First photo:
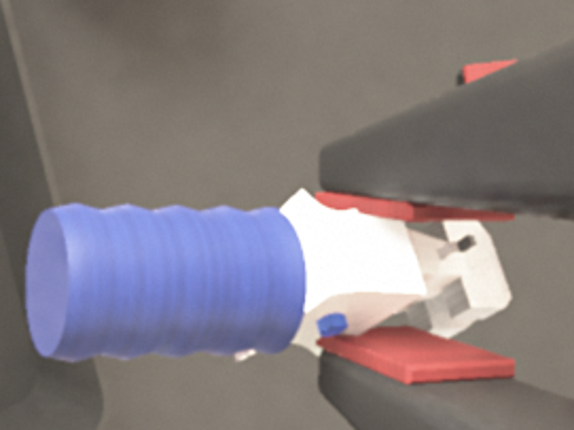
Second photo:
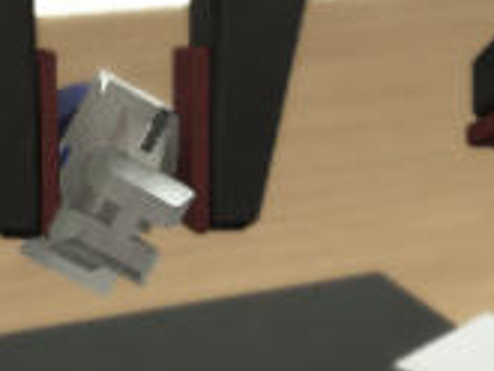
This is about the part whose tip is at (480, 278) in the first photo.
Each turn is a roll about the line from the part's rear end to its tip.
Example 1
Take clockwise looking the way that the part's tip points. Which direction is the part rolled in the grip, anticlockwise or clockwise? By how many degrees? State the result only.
anticlockwise, 29 degrees
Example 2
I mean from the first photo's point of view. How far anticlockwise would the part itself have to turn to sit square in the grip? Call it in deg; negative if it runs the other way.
-29
